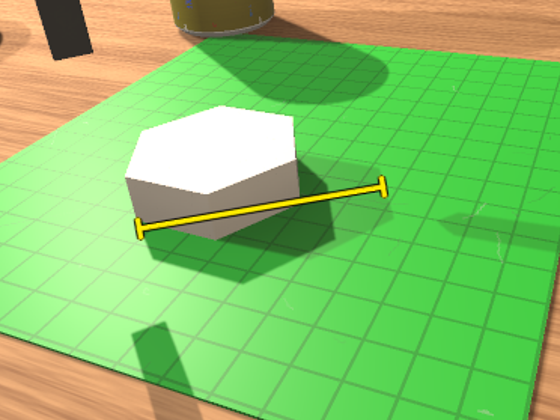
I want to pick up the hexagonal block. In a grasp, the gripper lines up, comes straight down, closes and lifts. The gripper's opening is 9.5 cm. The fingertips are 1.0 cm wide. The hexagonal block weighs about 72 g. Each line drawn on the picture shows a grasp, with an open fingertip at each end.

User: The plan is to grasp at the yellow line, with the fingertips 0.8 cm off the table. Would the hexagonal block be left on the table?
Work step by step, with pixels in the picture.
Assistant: Open fingertips: [139, 228] and [383, 186]
Way in: clear.
The fingers overlap it by 1.3 cm from their tips.
They only catch its edge, so the first finger pushes it aside.
Answer: Yes.
